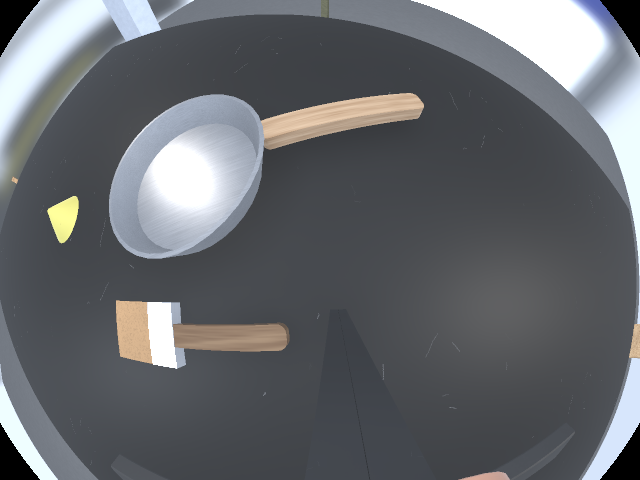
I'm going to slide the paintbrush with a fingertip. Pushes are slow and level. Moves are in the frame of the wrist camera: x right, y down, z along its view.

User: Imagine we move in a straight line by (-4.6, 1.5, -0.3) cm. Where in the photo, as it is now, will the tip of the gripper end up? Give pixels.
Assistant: (269, 336)

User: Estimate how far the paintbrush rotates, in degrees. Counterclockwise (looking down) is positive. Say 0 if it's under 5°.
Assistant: 0

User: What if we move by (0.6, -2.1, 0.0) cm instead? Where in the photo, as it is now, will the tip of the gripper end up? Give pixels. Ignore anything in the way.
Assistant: (347, 285)

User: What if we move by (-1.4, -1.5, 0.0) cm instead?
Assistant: (316, 294)

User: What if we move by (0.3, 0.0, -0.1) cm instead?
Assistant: (342, 316)
